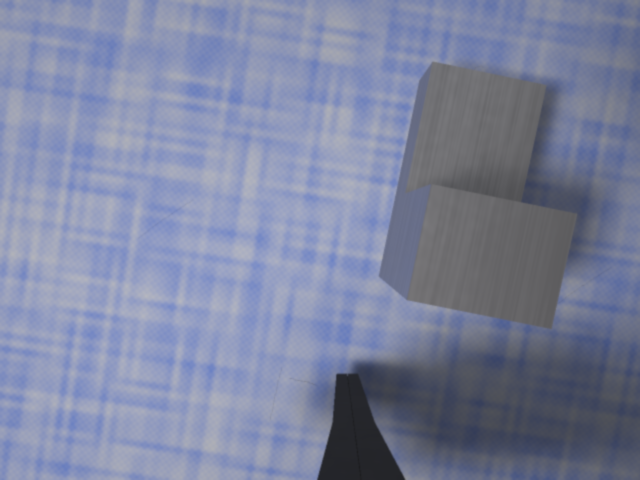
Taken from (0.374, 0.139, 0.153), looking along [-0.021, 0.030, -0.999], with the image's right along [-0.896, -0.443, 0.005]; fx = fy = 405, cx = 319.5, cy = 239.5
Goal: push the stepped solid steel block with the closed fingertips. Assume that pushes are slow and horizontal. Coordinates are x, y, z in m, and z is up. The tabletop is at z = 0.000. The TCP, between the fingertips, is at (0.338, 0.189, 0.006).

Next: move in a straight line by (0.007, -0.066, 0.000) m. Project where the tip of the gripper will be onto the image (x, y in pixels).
(409, 220)

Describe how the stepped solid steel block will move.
It slides, and turns clockwise by about 20° (seen from above).
